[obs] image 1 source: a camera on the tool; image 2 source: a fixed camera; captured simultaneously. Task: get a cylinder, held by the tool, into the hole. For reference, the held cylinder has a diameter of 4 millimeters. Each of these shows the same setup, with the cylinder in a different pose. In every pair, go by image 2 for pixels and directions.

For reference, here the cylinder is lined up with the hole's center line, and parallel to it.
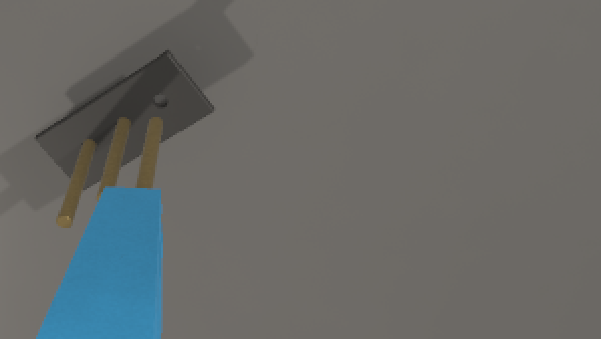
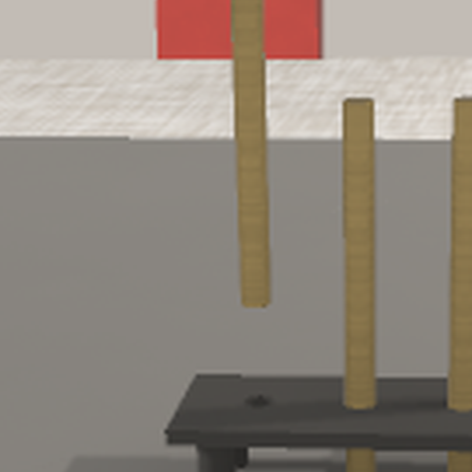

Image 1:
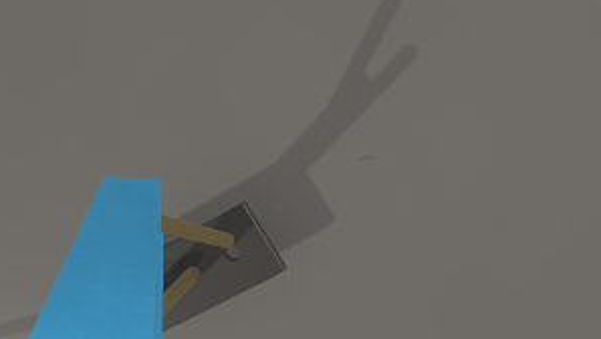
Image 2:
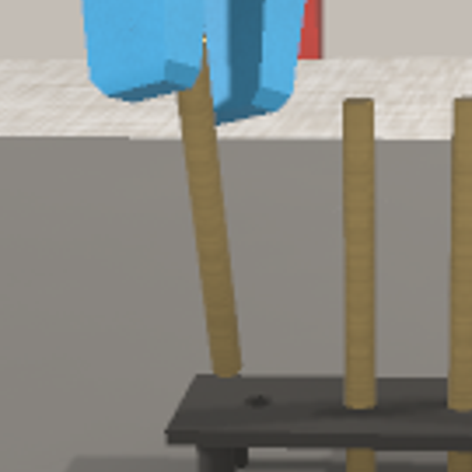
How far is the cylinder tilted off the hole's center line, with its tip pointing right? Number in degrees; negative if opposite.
3

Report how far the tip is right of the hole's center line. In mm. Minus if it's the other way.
-4.0

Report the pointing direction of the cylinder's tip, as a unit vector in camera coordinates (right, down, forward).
[0.08, 0.60, 0.80]

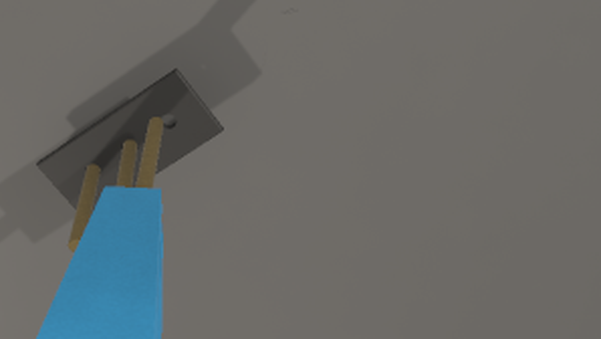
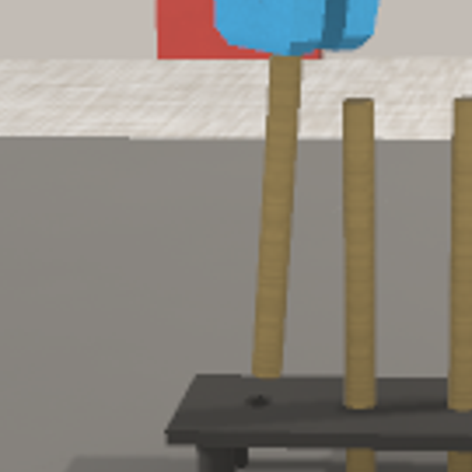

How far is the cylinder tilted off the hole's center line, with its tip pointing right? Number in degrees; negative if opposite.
-5

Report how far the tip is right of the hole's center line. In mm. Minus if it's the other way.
1.1

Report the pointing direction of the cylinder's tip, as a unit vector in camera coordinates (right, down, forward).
[-0.05, 0.90, 0.43]
